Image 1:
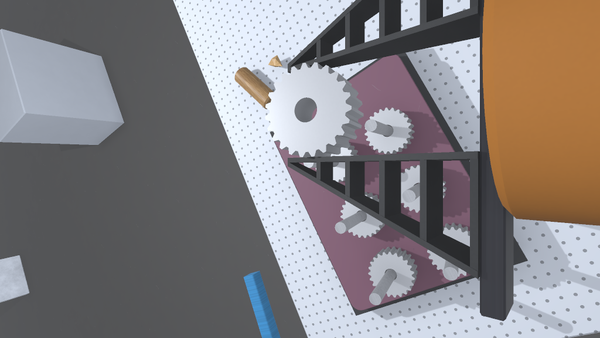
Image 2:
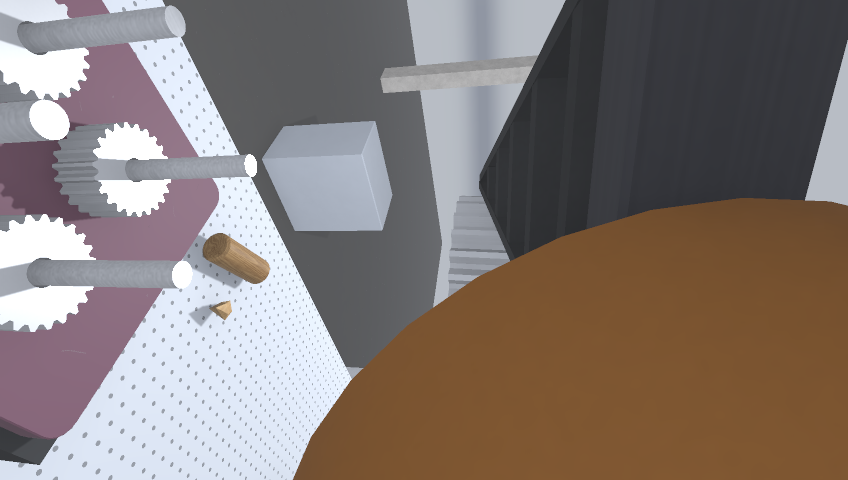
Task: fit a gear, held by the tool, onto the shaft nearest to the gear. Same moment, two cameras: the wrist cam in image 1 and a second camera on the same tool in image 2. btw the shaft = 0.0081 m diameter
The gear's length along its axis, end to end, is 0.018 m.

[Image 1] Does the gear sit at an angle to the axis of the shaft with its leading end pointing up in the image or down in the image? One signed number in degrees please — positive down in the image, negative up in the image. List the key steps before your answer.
Leading end at (322, 116)
10 mm back along its center line: (313, 113)
If it were straight, that would be at (312, 113)
The difference has a component of 1.1 px up in the image
At about 2.48 px/mm, that's 1.1 / 2.48 = 0.4 mm
Its rear end leans asin(0.4 / 10) = 2° that way, so its leading end points down in the image
Final answer: +2

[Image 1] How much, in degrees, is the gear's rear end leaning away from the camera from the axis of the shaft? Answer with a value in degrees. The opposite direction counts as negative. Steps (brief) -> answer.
If it were straight, the gear would be seen about 24° from end-on
It's seen about 23° from end-on
Its rear end leans 24 - 23 = 1° toward the camera, so its leading end points away from the camera
Final answer: -1
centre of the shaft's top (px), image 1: (370, 125)
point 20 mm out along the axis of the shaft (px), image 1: (362, 122)
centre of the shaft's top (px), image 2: (182, 274)
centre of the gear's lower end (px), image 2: (458, 268)
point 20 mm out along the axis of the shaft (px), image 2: (244, 275)
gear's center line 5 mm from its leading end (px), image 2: (478, 269)
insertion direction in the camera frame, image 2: [-0.98, 0.00, 0.20]
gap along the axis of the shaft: 81.0 mm
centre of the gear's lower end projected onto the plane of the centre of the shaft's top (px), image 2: (180, 265)
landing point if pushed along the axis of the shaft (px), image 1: (370, 129)

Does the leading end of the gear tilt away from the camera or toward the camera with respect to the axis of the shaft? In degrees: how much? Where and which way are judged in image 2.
away, 1 degree
